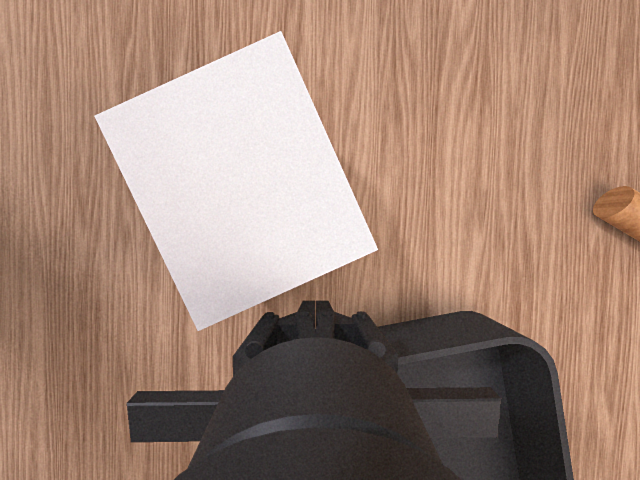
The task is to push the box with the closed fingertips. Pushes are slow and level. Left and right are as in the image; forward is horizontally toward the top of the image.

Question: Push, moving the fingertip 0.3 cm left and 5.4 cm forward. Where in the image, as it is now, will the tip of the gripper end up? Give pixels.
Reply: (309, 216)

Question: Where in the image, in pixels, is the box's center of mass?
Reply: (259, 196)

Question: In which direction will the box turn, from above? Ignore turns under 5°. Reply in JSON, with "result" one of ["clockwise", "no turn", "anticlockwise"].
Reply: {"result": "anticlockwise"}

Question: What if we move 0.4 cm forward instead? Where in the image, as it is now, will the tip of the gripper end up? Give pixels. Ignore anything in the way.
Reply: (315, 311)

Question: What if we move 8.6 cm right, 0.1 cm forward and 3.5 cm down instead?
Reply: (445, 300)

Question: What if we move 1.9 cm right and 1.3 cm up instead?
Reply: (354, 328)
